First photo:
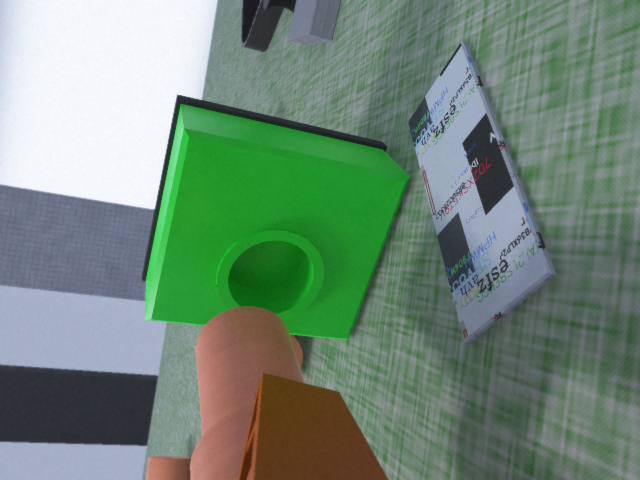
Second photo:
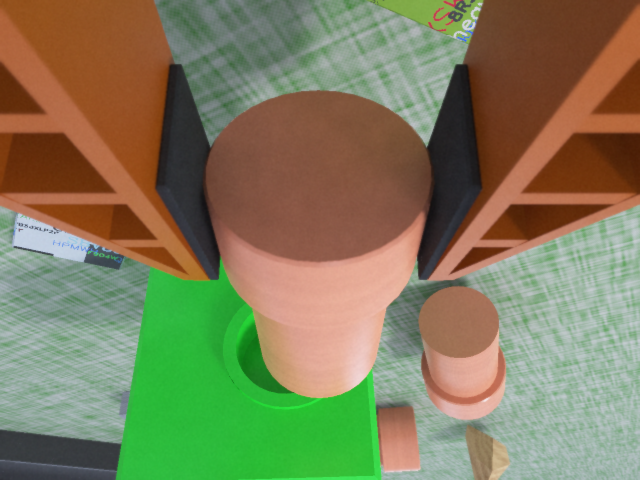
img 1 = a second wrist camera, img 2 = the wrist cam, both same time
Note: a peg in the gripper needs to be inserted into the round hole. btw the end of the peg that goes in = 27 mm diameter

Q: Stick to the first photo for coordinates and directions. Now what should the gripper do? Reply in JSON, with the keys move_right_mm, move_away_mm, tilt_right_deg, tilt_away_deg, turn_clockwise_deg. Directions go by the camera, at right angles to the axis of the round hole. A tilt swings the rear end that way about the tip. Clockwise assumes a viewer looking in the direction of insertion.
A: {"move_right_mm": 13.3, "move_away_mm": -3.2, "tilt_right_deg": 0, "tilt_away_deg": 0, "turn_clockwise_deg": 0}

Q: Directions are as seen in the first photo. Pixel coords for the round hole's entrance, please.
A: [271, 278]

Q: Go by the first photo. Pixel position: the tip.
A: [243, 345]

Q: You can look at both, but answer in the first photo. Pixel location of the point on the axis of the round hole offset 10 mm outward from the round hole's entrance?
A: [277, 295]

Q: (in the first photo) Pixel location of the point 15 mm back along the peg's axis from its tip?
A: [250, 380]

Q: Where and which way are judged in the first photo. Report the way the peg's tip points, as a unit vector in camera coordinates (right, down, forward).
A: [-0.23, -0.45, 0.86]

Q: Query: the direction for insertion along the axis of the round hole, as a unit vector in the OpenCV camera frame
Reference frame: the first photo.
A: [-0.24, -0.45, 0.86]

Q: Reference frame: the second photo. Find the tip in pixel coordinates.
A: [319, 340]

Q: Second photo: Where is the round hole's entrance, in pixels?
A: [286, 343]

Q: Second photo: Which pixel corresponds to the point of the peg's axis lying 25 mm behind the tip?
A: [319, 286]

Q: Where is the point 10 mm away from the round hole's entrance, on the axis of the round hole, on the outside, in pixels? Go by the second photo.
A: [285, 328]

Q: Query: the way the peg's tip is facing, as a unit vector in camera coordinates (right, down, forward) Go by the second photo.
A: [0.00, 0.57, 0.82]

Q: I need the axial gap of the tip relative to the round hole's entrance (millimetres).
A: 25.3

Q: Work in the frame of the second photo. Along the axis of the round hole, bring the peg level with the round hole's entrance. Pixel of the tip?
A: [319, 379]

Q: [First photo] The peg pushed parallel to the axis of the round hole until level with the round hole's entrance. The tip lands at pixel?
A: [233, 297]
